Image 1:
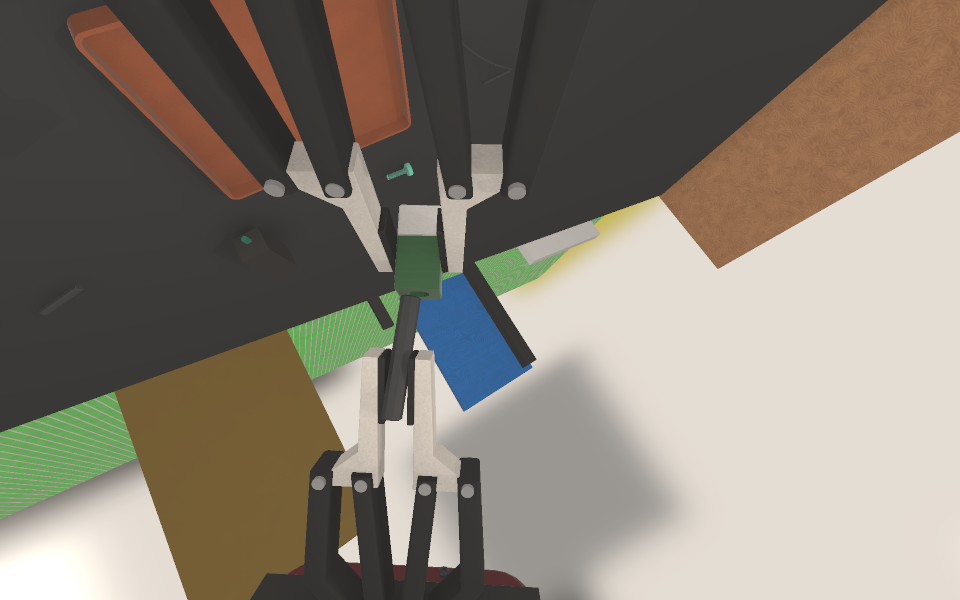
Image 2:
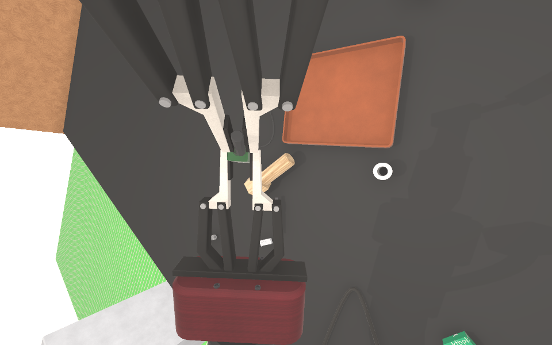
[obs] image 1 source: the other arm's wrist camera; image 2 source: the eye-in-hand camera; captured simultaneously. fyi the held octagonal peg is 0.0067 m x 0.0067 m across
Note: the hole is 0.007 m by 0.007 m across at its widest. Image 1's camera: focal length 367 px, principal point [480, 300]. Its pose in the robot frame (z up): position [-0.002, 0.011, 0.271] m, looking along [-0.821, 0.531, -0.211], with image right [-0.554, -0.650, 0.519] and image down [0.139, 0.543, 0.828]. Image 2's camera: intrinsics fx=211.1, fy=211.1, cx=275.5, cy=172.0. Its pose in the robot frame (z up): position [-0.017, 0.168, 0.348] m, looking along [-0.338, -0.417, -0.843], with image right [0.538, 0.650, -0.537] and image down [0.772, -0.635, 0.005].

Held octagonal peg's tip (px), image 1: [411, 296]
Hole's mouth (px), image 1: [418, 294]
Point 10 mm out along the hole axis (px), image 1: [417, 321]
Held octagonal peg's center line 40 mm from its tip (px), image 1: [392, 410]
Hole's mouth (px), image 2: [237, 150]
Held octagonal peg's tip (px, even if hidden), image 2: [241, 151]
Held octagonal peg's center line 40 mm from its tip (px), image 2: [237, 137]
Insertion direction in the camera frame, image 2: [0.02, -0.01, 1.00]
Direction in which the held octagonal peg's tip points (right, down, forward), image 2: [-0.11, 0.10, 0.99]
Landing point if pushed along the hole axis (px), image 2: [241, 151]
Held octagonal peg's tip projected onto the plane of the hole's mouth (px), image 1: [411, 293]
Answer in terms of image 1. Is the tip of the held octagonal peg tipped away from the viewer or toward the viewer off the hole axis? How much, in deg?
Toward, 8.0°
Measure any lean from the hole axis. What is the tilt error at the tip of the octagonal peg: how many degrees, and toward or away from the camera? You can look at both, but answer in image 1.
8.0° toward the camera
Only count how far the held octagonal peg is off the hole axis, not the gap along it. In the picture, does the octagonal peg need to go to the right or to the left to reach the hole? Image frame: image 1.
It needs to go to the right.
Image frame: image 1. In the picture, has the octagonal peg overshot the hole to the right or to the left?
It has overshot to the left.
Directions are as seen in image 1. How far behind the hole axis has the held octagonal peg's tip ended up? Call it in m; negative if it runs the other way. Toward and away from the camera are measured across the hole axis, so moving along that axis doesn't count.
-0.0001
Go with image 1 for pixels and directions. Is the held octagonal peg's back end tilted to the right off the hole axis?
No
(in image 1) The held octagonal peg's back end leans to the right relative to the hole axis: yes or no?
No
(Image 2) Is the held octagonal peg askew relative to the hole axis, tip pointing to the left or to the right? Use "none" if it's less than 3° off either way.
Left
